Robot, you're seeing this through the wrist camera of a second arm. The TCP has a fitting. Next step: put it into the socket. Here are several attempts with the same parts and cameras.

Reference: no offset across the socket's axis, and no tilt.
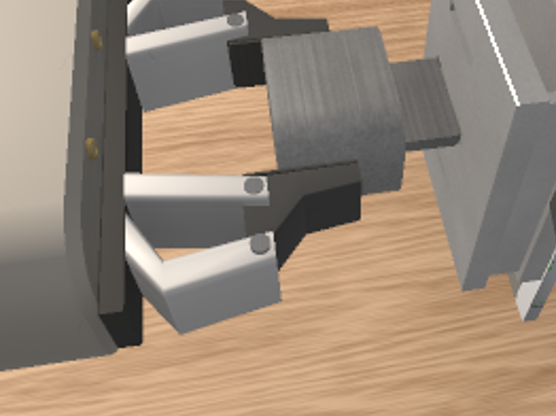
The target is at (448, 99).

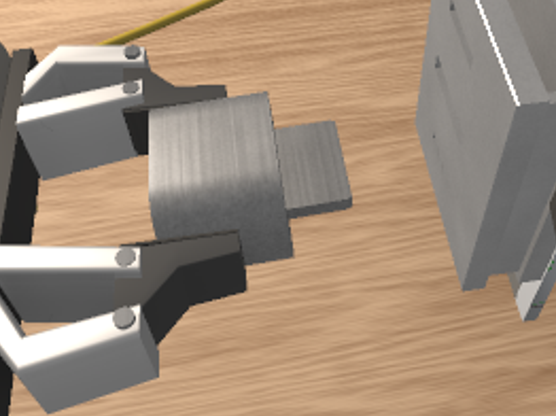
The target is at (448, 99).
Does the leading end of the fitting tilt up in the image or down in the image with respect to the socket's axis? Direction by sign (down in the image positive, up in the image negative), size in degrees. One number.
-2

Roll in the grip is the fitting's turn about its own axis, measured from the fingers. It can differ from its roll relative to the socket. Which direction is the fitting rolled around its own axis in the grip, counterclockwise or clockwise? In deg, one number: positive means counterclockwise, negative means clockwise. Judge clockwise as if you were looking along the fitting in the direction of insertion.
0

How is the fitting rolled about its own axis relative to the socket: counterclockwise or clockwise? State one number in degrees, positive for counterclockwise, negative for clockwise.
4

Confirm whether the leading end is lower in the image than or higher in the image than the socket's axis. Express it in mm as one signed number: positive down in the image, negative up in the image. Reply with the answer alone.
13

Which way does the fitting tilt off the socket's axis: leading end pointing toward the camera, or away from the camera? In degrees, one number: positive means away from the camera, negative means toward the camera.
-2

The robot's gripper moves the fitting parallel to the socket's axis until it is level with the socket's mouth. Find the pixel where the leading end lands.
(455, 147)

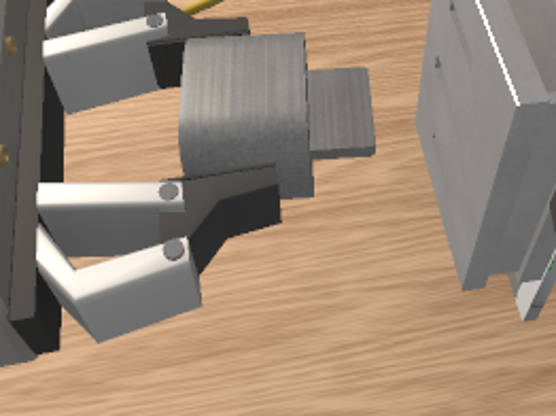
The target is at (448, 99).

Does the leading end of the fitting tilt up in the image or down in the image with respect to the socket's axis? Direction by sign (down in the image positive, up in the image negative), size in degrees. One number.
3

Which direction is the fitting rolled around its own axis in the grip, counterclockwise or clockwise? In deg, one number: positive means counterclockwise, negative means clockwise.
0

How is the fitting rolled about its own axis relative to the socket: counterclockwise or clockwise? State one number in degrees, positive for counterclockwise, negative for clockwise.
0

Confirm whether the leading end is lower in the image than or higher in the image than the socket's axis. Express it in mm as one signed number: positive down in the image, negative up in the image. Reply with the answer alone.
0

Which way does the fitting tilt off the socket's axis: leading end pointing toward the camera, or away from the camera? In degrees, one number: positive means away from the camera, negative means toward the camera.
-5

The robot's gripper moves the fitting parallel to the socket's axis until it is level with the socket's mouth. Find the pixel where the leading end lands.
(448, 100)

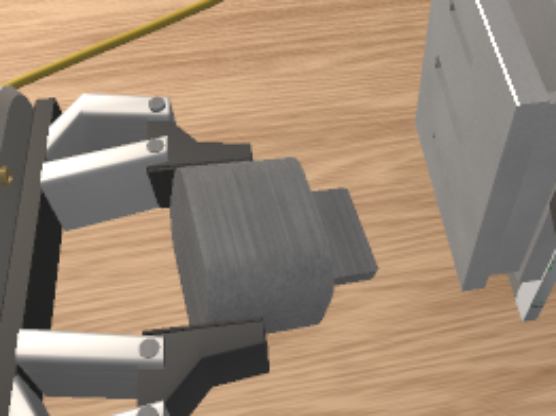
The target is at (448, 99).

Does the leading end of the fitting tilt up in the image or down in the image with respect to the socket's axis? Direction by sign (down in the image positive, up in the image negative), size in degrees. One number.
1

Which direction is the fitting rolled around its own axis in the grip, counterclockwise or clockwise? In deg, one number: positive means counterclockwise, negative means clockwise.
2

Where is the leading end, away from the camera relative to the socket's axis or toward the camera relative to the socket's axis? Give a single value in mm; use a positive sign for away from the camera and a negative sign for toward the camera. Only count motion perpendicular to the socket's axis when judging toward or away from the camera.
8

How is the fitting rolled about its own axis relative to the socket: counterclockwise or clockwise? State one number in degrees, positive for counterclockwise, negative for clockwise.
1

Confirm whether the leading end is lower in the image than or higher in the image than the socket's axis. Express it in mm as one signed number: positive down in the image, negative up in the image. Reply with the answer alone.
32

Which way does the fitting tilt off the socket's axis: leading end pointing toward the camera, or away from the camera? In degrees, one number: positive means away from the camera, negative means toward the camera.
17

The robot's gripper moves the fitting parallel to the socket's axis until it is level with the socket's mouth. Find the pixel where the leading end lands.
(457, 218)

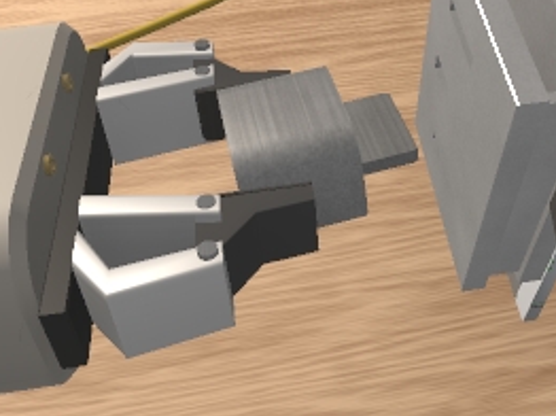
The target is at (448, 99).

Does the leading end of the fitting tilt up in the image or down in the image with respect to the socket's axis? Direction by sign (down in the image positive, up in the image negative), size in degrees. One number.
-6

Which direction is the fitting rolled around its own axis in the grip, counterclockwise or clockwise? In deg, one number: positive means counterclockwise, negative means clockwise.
0

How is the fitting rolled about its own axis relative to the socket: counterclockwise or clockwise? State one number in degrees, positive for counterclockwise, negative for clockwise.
14

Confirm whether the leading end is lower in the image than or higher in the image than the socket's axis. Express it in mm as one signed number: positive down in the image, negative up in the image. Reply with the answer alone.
5

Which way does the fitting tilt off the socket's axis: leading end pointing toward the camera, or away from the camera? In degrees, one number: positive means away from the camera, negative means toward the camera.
1

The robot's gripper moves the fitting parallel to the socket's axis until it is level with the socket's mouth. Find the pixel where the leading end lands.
(444, 119)

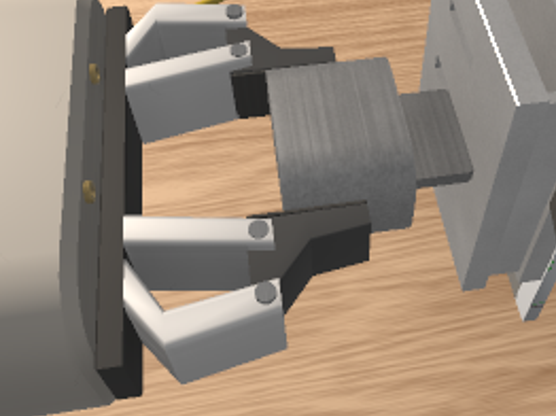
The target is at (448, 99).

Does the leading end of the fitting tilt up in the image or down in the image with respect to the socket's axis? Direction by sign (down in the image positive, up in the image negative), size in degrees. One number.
0

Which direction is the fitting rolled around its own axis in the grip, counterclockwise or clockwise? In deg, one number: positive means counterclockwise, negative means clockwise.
0

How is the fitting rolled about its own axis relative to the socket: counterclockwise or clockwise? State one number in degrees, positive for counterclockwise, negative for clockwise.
0

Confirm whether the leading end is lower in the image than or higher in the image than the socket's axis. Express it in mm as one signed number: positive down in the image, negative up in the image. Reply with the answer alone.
9

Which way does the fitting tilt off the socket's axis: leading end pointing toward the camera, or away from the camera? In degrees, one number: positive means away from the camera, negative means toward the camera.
0

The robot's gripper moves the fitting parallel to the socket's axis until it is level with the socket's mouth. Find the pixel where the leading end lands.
(460, 133)
